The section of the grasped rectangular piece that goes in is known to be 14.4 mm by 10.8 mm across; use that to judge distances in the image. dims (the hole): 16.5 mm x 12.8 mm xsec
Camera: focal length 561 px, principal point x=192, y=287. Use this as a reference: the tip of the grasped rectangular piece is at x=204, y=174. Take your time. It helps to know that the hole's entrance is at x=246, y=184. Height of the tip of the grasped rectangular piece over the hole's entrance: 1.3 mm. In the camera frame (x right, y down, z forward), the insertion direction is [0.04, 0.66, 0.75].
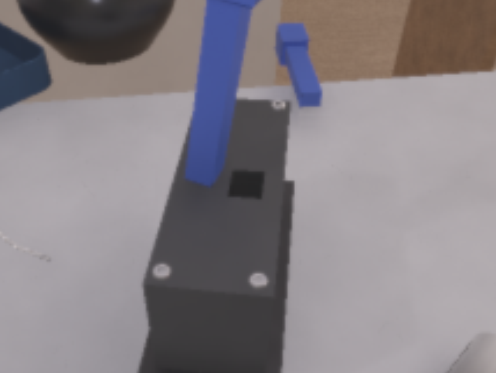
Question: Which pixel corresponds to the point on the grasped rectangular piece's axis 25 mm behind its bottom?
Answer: x=213, y=116
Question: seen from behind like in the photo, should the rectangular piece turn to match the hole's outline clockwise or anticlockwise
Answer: anticlockwise
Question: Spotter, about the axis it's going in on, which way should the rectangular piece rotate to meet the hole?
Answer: Counterclockwise
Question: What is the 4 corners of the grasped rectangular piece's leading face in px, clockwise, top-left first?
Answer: x=198, y=162, x=221, y=169, x=209, y=187, x=186, y=179
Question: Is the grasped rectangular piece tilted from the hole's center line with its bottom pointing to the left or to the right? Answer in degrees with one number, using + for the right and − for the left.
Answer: -8.2
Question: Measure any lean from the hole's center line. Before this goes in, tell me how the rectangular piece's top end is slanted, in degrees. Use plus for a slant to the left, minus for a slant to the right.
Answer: -8.2°
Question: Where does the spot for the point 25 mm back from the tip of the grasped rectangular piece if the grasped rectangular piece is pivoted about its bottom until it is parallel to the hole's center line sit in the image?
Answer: x=202, y=117
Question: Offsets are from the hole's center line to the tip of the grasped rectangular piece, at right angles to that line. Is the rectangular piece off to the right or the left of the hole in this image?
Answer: The left
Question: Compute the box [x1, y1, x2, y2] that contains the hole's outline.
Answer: [227, 169, 265, 199]
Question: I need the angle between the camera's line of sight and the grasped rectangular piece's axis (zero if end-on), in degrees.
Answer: 54.6
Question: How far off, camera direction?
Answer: 4 mm too far from the camera.
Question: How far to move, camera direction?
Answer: 4 mm toward the camera.
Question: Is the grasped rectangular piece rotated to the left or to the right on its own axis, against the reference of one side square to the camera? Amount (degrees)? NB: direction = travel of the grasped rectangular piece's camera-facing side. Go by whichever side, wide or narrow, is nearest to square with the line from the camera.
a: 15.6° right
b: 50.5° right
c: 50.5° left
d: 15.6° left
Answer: d
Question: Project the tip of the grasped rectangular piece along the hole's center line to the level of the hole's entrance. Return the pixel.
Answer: x=204, y=176
